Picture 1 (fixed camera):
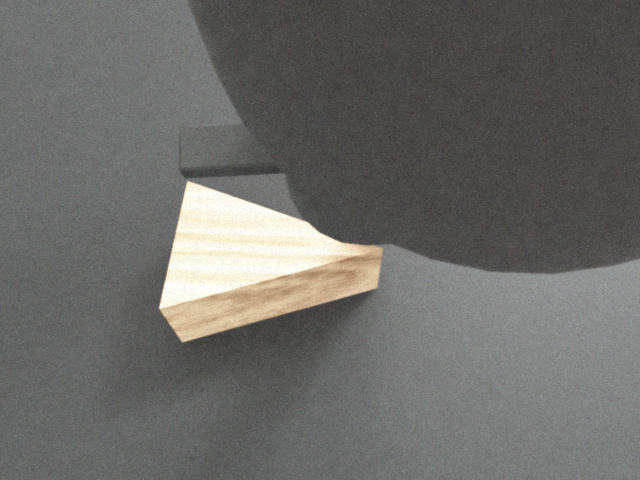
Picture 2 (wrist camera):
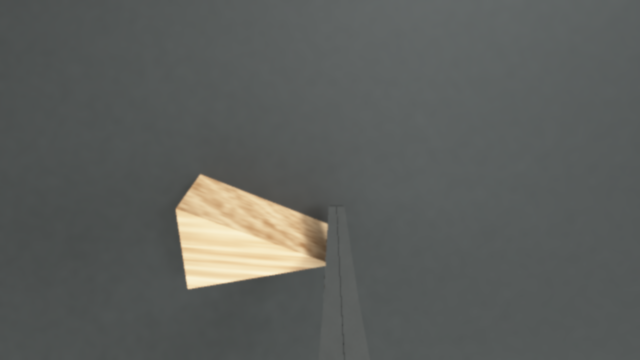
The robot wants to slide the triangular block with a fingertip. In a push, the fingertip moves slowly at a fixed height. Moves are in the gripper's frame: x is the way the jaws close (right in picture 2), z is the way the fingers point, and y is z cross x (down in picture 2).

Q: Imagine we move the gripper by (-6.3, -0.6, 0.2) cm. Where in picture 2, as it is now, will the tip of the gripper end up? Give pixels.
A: (200, 196)

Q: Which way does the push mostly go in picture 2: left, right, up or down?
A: left

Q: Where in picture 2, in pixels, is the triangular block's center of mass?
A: (240, 235)

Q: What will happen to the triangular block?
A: It slides, and turns counterclockwise by about 10° (seen from above).
